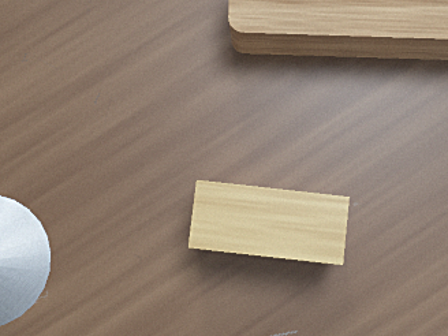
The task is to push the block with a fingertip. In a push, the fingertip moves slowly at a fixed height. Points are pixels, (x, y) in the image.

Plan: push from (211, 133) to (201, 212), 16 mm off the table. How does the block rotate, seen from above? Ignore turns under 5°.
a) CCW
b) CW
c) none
a
